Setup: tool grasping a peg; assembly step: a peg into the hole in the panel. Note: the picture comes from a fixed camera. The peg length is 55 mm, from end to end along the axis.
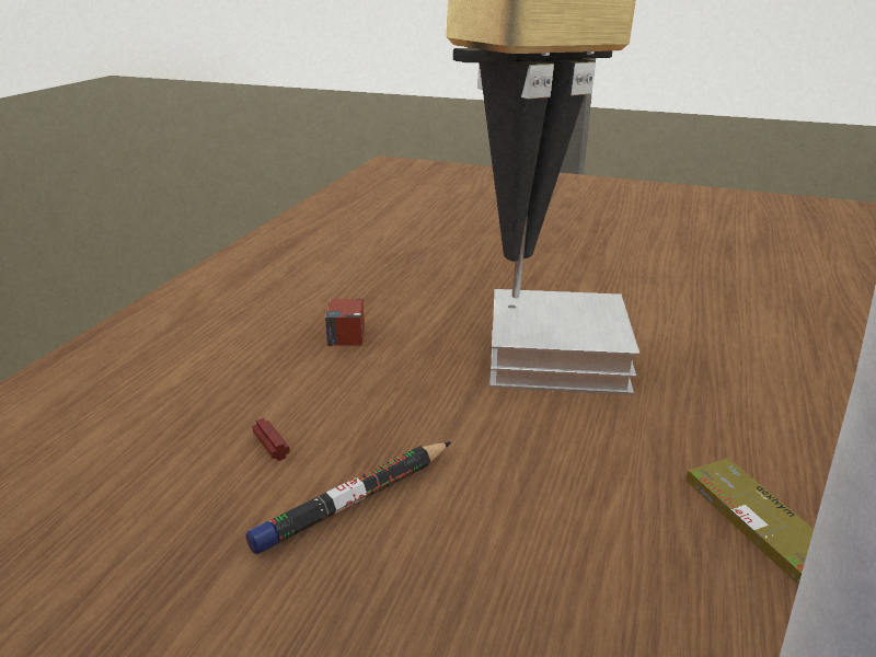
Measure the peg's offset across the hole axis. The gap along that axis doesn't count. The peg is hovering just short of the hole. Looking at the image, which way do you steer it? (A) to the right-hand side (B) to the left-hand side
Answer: B
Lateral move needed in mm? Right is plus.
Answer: -1.7 mm
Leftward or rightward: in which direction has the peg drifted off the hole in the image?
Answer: Rightward
